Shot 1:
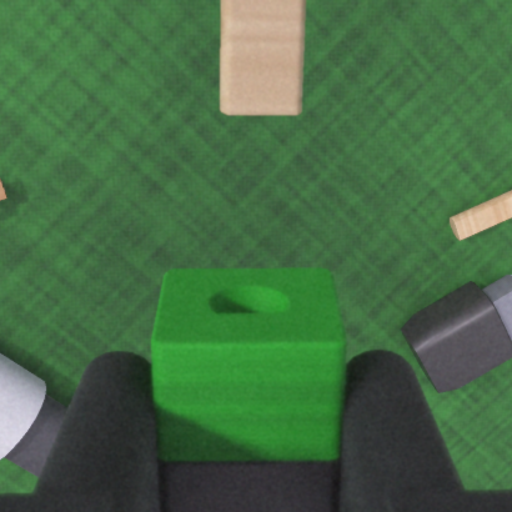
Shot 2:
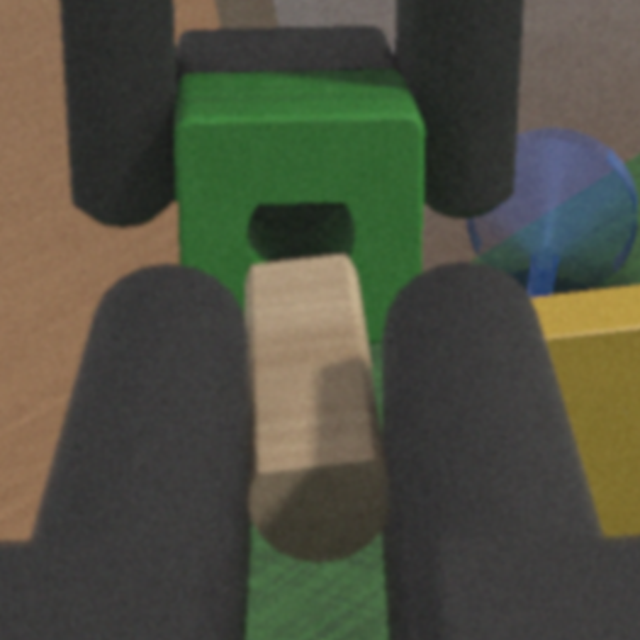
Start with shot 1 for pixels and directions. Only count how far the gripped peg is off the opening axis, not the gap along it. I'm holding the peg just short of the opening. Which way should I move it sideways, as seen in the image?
Left.

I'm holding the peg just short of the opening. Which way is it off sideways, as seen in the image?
Right.

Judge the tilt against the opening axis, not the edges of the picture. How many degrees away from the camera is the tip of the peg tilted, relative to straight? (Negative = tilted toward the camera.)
-2°

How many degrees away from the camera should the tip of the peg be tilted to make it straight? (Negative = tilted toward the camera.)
2°

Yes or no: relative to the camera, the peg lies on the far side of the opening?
No

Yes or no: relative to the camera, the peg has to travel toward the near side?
No

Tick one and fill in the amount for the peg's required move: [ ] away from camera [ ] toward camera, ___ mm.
Away from camera, 4 mm
